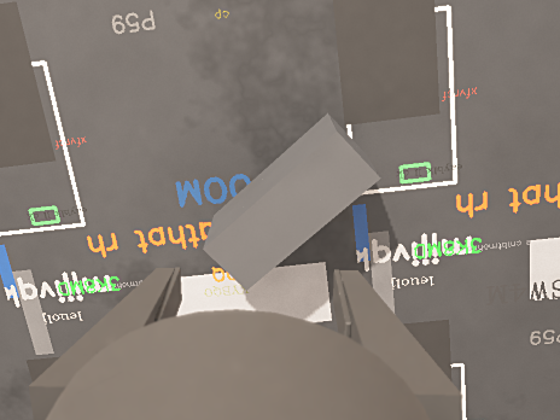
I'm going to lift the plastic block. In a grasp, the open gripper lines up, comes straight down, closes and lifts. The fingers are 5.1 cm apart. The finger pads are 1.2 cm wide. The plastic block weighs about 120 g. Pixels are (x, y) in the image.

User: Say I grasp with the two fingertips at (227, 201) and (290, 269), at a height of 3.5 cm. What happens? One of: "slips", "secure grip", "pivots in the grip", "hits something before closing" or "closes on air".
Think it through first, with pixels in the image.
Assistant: Way in: clear.
The fingers overlap it by 1.1 cm from their tips.
Width at the pads: 3.2 cm
Once gripped, the pads press on it head-on.
Weight: about 120 g
Center of mass: (288, 198), 2.3 cm horizontally from the middle of where it's gripped
The pads can hold that.
Answer: secure grip
